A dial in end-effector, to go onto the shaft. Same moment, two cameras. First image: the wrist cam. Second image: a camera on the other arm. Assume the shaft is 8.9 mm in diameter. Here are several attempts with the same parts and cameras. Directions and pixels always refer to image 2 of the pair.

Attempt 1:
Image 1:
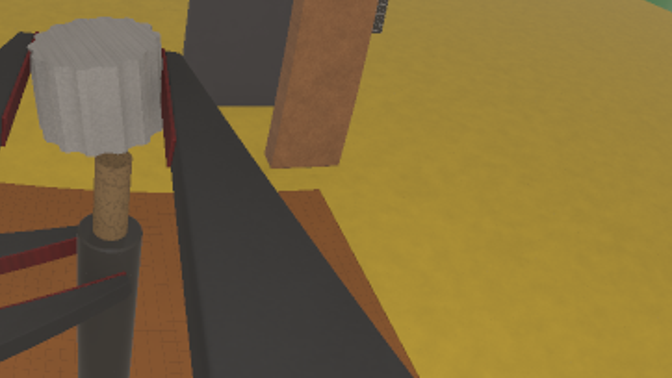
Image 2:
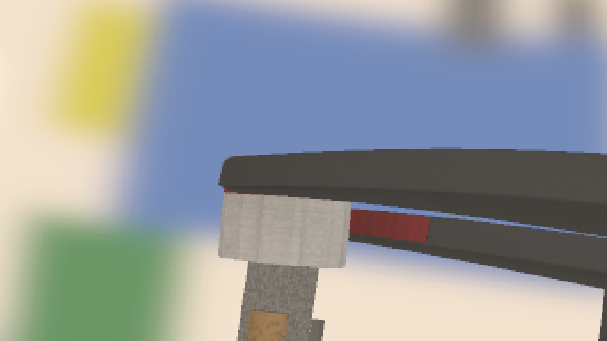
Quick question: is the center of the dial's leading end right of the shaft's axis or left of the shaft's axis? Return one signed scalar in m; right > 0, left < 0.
+0.0009
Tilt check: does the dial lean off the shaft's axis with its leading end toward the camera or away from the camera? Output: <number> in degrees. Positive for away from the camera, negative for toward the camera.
+7.0

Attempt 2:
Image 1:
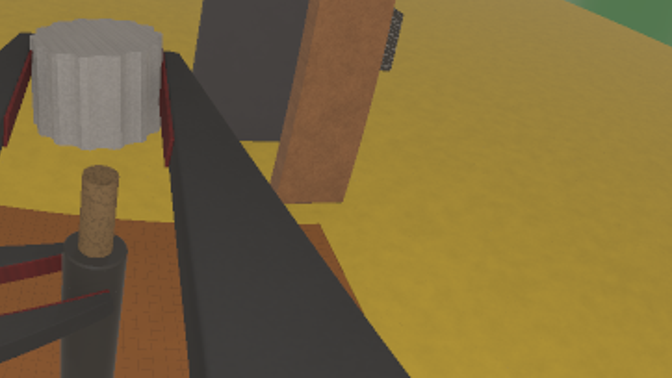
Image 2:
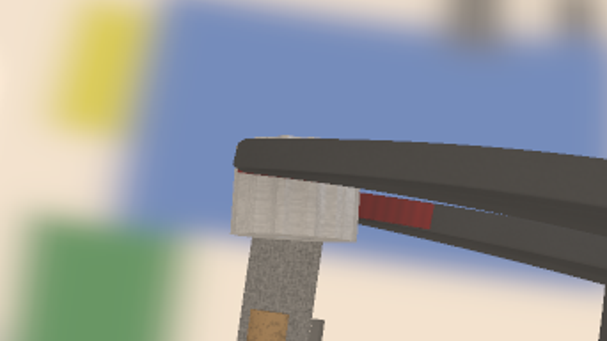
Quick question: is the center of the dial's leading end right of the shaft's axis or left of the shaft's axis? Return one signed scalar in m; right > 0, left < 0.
+0.0028
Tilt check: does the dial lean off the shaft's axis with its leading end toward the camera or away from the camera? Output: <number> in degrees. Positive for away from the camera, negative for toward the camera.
+3.7

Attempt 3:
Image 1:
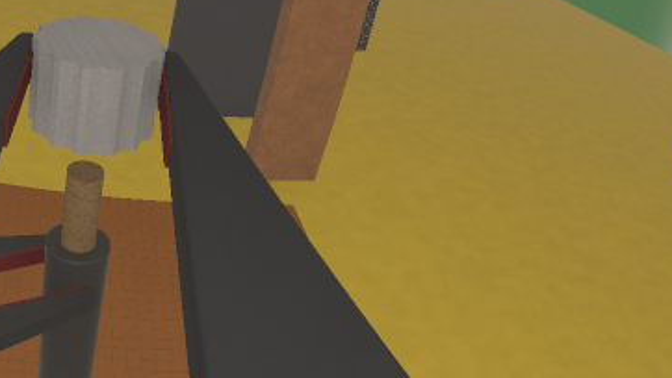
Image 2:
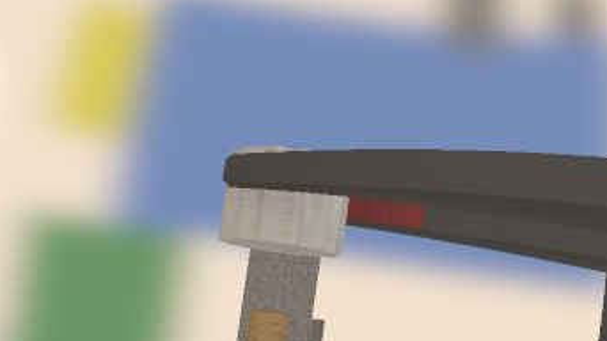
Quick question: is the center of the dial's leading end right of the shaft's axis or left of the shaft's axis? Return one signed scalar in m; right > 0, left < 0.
+0.0001
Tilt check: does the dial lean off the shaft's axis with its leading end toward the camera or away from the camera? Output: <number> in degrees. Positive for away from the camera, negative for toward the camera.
+0.3

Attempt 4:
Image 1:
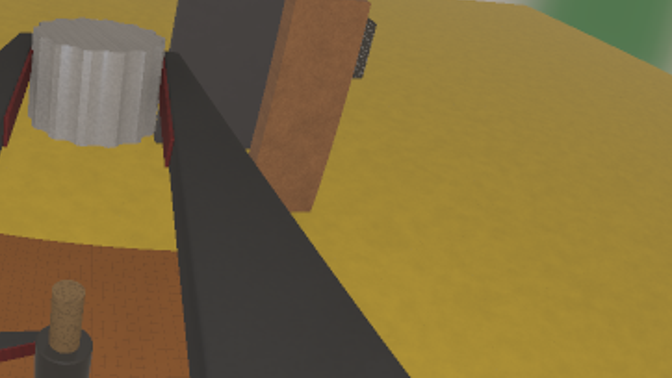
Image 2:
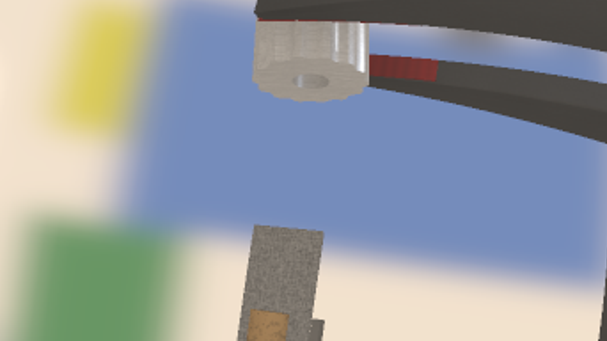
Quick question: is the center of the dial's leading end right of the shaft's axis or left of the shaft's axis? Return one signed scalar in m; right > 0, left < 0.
+0.0014
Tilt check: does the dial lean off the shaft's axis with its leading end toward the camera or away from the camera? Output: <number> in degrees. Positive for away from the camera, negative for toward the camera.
-1.2
